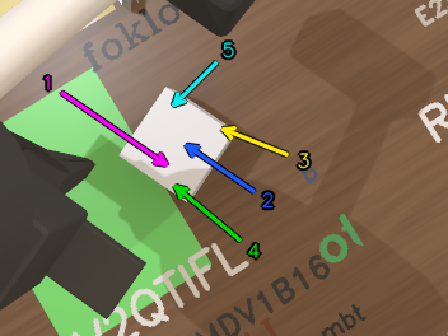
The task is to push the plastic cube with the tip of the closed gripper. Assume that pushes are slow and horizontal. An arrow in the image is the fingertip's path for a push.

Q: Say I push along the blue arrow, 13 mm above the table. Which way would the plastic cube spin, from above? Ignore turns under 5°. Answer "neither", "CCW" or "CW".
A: neither
